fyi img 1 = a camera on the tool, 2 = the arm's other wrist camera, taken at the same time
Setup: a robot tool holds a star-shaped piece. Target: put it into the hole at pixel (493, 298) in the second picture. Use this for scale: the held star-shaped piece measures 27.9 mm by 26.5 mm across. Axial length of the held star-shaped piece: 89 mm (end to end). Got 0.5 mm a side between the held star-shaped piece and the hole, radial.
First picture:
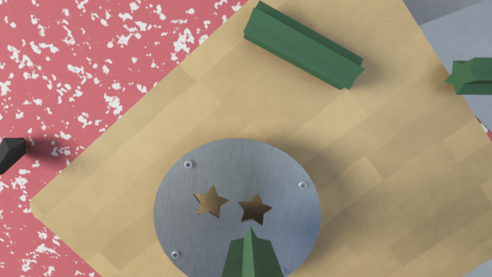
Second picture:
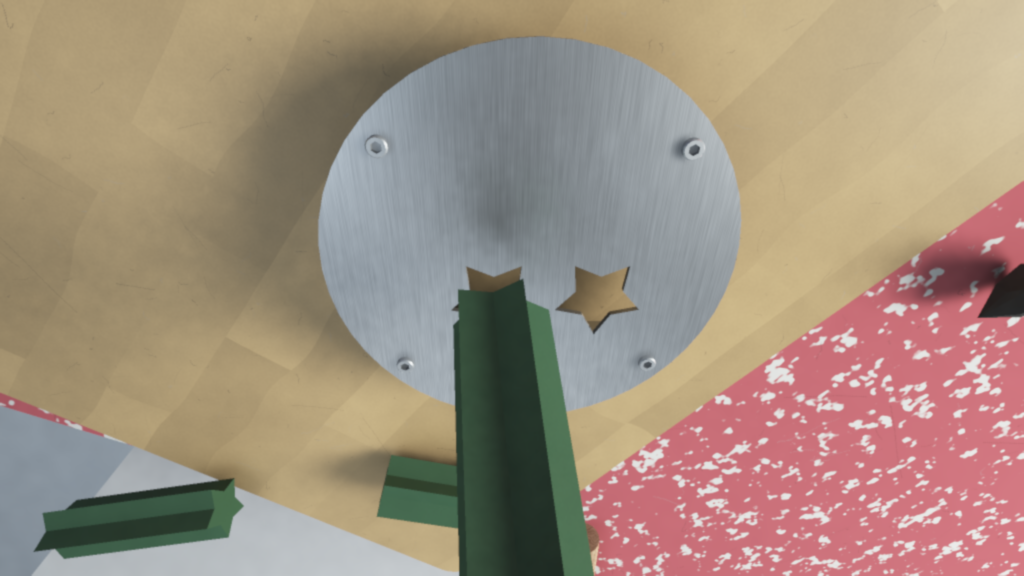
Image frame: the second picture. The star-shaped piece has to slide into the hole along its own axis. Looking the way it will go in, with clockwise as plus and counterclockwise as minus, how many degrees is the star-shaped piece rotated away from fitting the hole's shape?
-11°
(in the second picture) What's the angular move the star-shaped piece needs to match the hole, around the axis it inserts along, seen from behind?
11 degrees clockwise
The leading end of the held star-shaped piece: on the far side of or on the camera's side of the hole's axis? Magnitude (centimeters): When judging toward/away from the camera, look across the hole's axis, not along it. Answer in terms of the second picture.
Camera's side, 1.41 cm
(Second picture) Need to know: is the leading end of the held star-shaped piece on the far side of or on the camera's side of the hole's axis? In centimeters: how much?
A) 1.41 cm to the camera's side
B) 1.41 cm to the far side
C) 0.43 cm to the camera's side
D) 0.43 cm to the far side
A
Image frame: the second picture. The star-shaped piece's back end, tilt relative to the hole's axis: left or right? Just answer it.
Right
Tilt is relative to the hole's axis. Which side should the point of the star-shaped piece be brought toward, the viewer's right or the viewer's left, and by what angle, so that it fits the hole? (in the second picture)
The viewer's right, 4°
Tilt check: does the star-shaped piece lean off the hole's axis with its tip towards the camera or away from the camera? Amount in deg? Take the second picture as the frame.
Towards, 21 degrees
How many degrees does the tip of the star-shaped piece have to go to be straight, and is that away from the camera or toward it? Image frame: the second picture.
21°, away from the camera
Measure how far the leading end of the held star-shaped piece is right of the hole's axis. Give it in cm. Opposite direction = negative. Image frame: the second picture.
0.13
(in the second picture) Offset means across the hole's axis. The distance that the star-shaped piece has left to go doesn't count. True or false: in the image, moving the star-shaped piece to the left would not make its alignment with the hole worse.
True
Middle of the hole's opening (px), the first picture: (254,210)
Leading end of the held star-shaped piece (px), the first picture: (250,247)
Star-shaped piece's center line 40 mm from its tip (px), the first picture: (251,269)
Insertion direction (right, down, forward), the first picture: [0.00, -0.20, 0.98]
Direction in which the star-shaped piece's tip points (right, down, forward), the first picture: [0.00, 0.18, 0.98]
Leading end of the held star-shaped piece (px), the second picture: (498,308)
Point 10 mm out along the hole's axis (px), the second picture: (493,315)
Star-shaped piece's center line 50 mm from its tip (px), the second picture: (515,499)
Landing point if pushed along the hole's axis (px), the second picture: (497,262)
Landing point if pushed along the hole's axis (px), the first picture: (249,225)
